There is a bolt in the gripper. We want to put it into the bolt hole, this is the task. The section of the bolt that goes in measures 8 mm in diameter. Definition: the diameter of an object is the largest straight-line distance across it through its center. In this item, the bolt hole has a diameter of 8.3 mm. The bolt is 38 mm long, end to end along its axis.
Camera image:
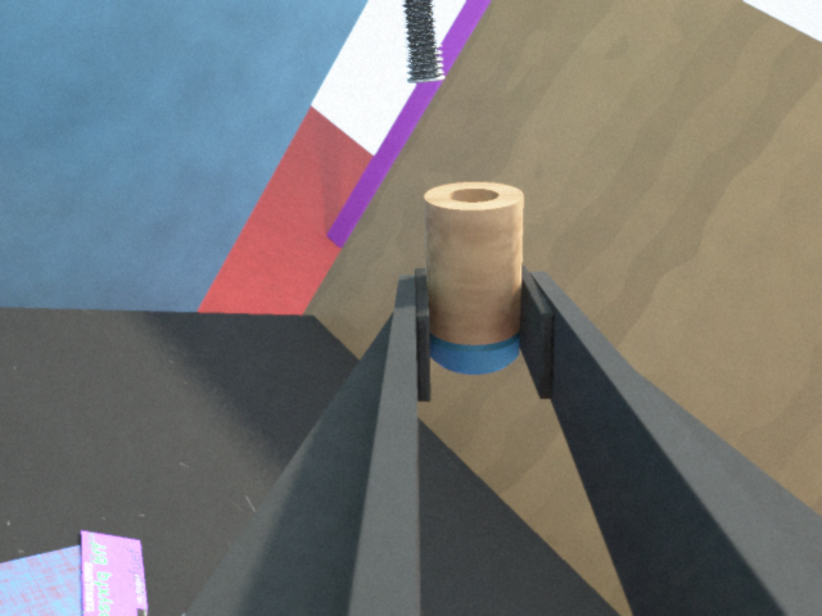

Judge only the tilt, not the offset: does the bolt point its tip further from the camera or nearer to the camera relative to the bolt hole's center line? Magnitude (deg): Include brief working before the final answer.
If it were straight, the bolt would be seen about 81° from end-on
It's seen about 85° from end-on
Its rear end leans 85 - 81 = 4° further from the camera, so its tip points nearer to the camera
Answer: Nearer, 4 degrees

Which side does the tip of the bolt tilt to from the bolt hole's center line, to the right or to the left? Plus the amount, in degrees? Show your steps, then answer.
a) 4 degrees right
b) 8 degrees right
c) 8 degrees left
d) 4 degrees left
Tip at (425, 80)
10 mm back along its center line: (420, 29)
If it were straight, that would be at (424, 29)
The difference has a component of 3.7 px to the left
At about 5.06 px/mm, that's 3.7 / 5.06 = 0.7 mm
Its rear end leans asin(0.7 / 10) = 4° that way, so its tip points to the right
Answer: a

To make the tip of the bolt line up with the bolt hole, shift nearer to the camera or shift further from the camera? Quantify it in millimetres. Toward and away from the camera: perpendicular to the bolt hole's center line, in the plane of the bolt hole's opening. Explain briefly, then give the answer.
Tip at (425, 80), bolt hole at (473, 195)
Gap along the axis ≈ 12.4 mm
Pushed straight in, it lands at (426, 141)
Its miss has a component of 53.8 px further from the camera
Scale that way ≈ 1.33 px/mm
Offset = 53.8 / 1.33 = 40.5 mm
Answer: Nearer, 40.5 mm

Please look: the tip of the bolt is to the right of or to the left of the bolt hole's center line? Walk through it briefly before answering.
Tip at (425, 80), bolt hole at (473, 195)
Gap along the axis ≈ 12.4 mm
Pushed straight in, it lands at (426, 141)
Its miss has a component of 45.3 px to the left
Scale that way ≈ 5.38 px/mm
Offset = 45.3 / 5.38 = 8.4 mm
Answer: Left

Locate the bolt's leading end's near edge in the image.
(425, 82)

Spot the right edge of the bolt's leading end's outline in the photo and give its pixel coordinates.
(444, 79)

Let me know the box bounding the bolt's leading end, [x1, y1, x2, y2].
[406, 78, 444, 83]

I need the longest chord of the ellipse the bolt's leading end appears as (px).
38 px

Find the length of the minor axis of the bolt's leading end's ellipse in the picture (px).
3 px

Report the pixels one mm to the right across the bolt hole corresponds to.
6.1
